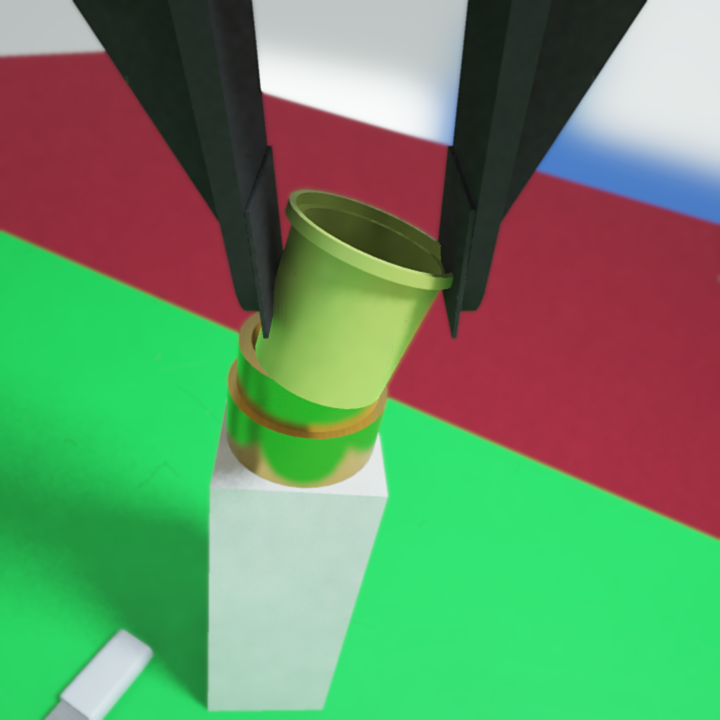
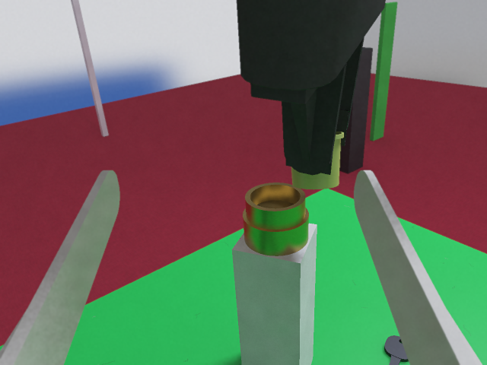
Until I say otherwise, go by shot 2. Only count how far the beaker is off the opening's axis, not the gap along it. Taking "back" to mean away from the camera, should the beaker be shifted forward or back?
back
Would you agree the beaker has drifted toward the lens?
Yes
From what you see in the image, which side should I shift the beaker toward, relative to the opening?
The left
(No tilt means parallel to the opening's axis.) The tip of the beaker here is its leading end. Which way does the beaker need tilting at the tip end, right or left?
Left
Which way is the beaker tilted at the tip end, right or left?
Right
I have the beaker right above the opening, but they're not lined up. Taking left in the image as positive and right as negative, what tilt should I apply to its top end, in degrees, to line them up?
-2°
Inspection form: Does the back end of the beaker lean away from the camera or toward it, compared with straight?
The back end leans 14° away from the camera.
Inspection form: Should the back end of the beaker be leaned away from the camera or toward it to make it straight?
The back end should be leaned 14° toward the camera.
